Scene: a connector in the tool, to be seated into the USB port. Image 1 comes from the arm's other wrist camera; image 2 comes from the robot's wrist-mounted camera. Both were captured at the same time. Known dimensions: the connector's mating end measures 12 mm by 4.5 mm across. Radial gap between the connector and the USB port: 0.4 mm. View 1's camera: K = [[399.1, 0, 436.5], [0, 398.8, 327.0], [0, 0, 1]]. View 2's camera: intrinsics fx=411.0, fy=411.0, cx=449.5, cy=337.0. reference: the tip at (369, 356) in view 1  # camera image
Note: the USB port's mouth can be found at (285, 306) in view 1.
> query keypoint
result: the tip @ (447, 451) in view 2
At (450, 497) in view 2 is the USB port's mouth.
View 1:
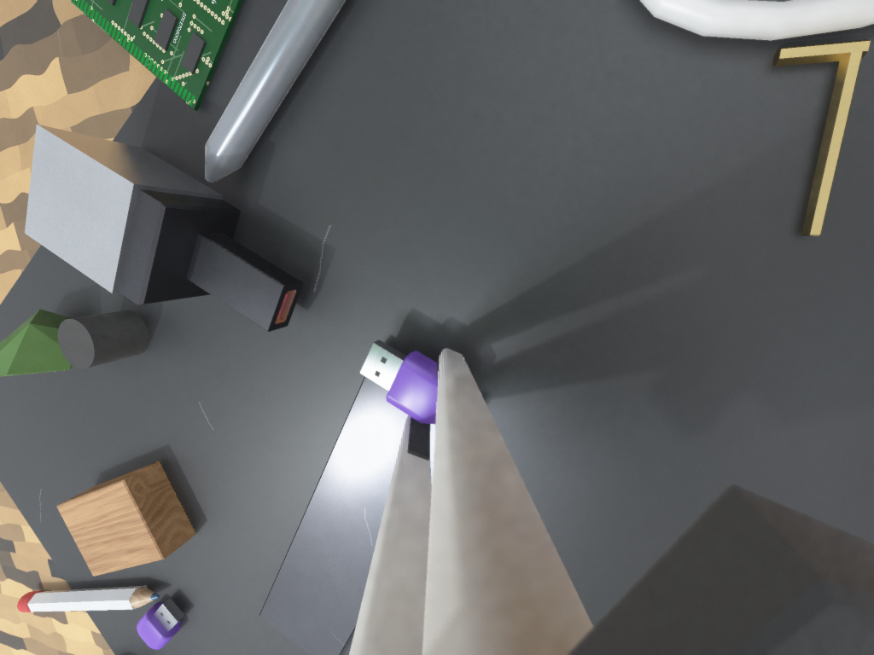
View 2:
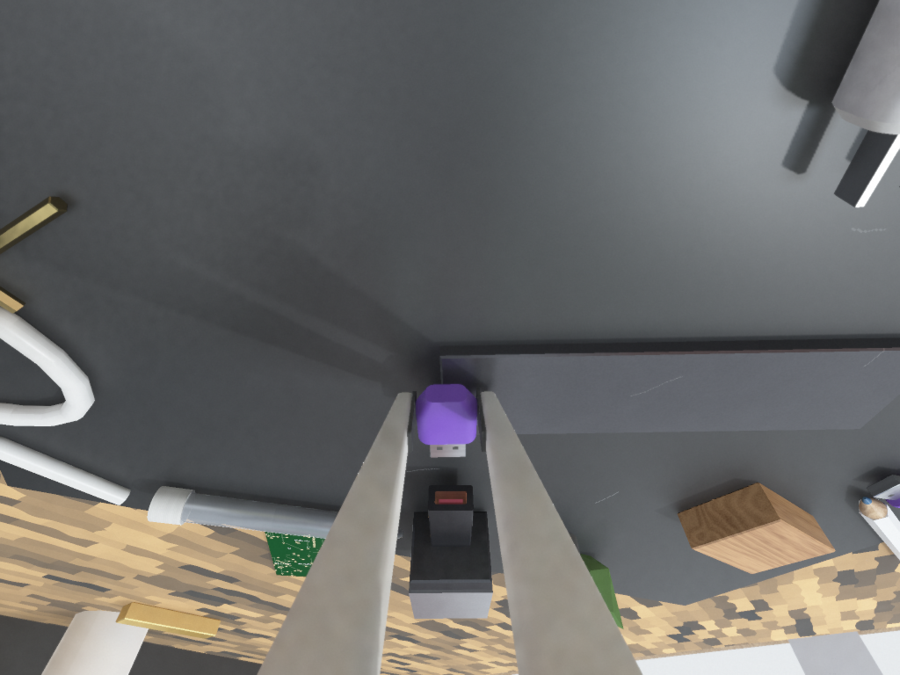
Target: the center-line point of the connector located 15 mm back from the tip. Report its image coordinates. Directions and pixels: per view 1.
(407, 379)

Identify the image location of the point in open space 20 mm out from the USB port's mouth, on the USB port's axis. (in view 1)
(333, 336)

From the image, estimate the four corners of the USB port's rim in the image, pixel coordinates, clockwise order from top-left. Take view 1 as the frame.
(286, 291), (296, 289), (285, 321), (274, 324)

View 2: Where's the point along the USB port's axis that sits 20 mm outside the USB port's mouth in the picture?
(450, 472)

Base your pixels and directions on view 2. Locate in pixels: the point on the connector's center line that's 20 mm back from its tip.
(446, 416)

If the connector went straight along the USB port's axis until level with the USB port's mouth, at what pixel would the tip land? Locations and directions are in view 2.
(448, 497)

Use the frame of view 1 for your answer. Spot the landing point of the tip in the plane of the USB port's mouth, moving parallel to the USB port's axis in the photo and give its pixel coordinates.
(286, 304)

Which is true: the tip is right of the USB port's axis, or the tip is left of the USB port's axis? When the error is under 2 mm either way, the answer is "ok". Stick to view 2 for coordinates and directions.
ok

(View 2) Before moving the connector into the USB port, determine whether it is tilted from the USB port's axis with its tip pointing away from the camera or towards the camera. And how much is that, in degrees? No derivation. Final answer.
0°
